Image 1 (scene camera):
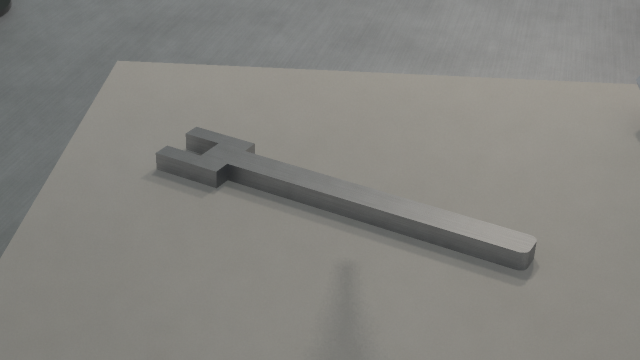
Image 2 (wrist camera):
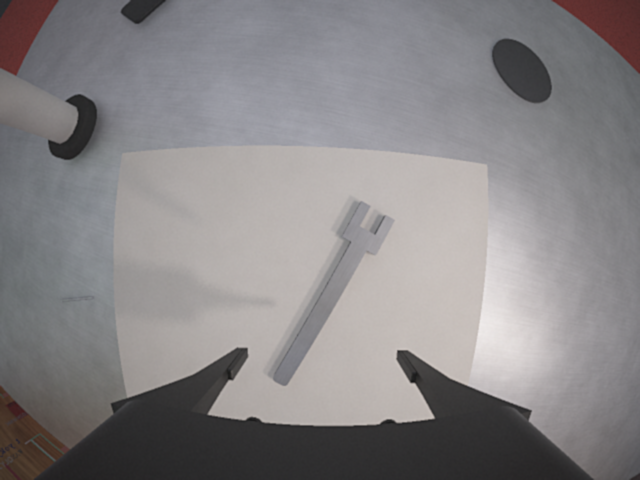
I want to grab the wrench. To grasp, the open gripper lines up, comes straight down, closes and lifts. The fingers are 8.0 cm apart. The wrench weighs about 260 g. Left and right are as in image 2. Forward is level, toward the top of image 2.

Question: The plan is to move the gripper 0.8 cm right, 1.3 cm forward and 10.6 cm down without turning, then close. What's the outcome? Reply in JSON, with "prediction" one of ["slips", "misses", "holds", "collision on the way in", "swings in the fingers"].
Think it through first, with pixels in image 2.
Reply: Open fingertips: (286, 293) and (376, 294)
Their height above the table: 1.5 cm
Way in: clear.
Between the pads: nothing. They close 0.6 cm short of it.
Answer: {"prediction": "misses"}

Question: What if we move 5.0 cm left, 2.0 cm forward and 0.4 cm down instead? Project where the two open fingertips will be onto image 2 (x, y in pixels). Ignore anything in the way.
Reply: (168, 310) and (303, 319)

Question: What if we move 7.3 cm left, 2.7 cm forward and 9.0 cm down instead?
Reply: (194, 278) and (282, 282)

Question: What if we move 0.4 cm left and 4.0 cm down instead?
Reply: (257, 330) and (376, 332)

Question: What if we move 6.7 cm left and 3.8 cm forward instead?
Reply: (139, 277) and (269, 285)

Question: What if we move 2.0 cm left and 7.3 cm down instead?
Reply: (247, 316) and (349, 319)

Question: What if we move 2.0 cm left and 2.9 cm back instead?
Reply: (219, 393) and (358, 401)

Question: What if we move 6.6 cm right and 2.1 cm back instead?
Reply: (369, 388) and (493, 374)

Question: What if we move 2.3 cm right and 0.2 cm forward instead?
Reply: (290, 351) and (436, 348)
